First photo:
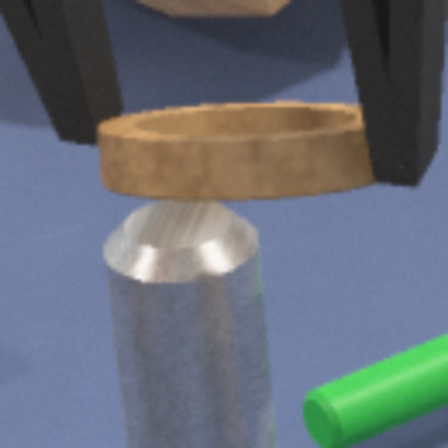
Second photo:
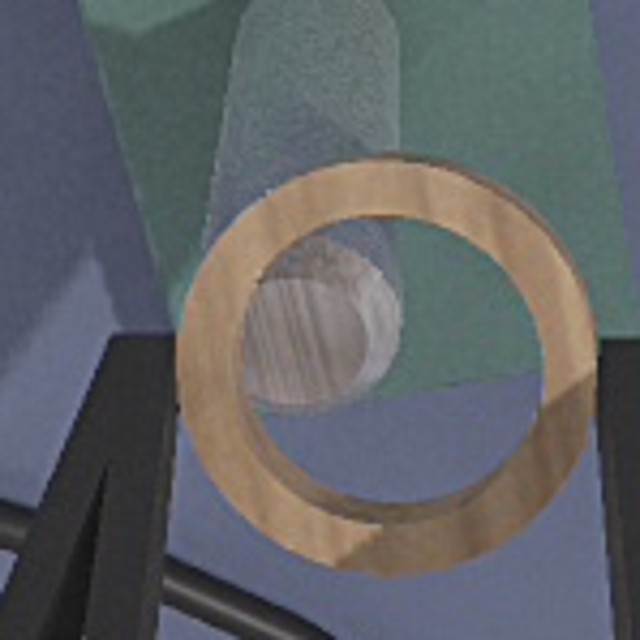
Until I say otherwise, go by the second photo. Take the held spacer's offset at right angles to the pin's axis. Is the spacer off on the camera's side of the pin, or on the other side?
the camera's side
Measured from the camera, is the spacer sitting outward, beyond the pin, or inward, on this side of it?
Inward
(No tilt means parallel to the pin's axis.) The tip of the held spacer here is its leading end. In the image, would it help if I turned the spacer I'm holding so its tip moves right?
No
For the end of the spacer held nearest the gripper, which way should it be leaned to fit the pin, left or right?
right
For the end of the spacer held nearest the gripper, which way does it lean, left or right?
left
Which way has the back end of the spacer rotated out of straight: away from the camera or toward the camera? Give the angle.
Toward the camera, 18.3°
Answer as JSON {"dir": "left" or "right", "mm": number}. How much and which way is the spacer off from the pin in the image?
{"dir": "right", "mm": 5.9}
